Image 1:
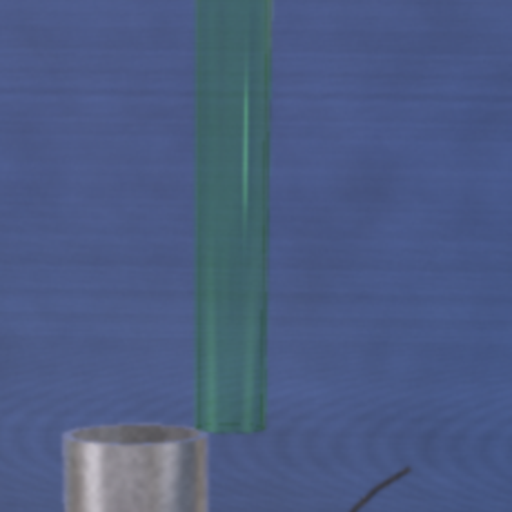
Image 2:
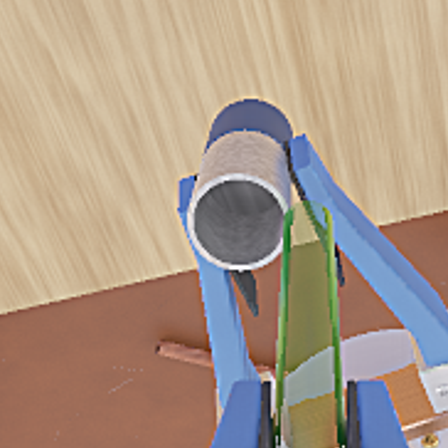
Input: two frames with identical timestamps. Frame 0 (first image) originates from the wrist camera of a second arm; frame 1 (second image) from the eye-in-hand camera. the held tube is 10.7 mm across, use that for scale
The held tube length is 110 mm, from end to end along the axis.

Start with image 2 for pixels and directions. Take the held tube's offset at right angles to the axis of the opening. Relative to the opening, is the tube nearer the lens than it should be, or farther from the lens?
Nearer
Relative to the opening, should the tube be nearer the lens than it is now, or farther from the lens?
Farther
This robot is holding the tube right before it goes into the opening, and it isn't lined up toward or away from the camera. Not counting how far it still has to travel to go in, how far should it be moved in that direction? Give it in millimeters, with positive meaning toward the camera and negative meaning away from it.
-1.7 mm
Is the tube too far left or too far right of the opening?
right
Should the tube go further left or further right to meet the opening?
left
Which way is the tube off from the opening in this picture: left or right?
right
